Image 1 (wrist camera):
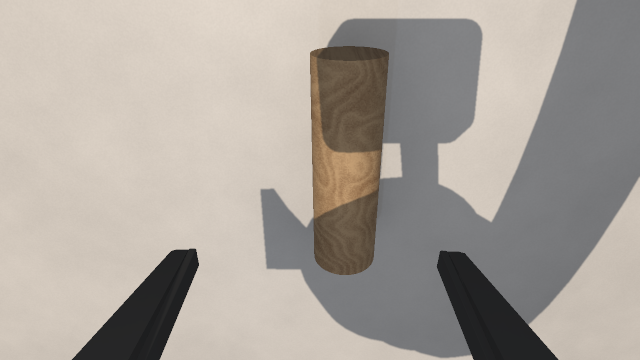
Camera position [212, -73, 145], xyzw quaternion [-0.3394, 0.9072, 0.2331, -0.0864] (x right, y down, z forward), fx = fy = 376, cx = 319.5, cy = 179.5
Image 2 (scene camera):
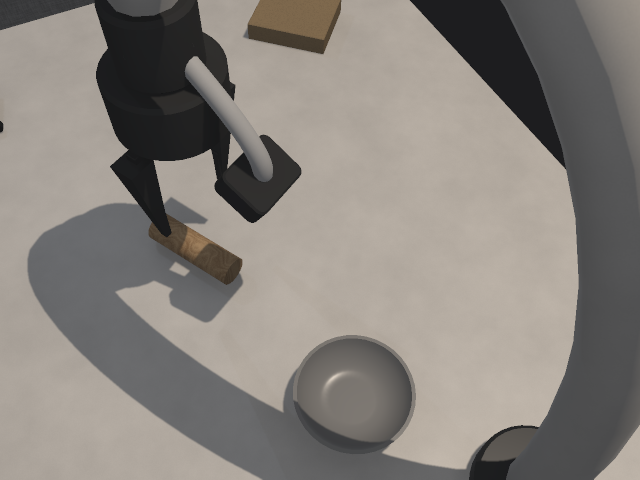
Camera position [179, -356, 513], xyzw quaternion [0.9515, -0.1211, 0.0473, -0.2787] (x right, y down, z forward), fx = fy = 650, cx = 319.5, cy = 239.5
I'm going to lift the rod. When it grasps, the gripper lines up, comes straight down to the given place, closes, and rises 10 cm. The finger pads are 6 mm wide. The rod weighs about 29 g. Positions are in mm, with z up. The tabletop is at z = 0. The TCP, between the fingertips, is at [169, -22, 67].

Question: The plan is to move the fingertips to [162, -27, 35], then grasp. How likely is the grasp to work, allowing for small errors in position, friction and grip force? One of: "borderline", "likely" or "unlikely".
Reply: unlikely
